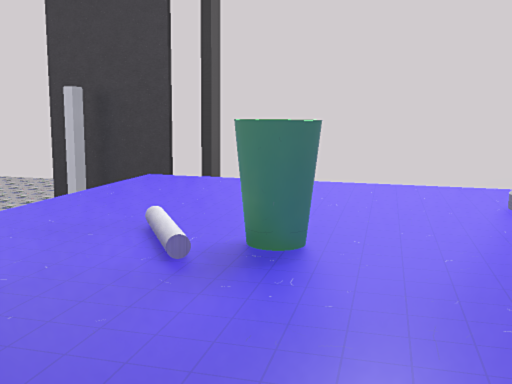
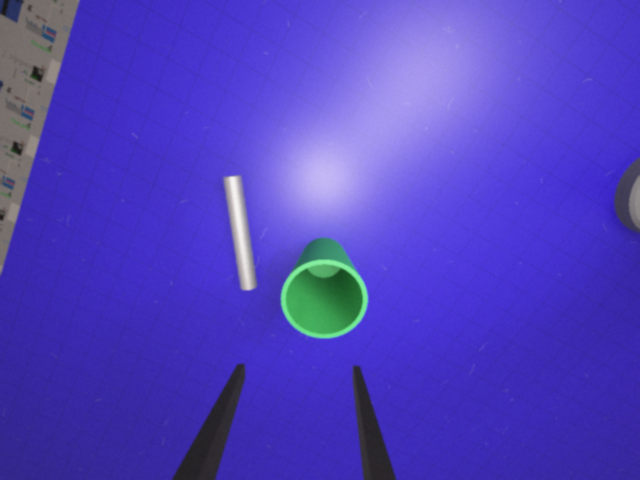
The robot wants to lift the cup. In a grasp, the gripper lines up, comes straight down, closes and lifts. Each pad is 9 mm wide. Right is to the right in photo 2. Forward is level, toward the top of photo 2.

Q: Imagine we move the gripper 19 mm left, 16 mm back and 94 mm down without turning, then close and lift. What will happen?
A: The fingers miss it, and close on air.
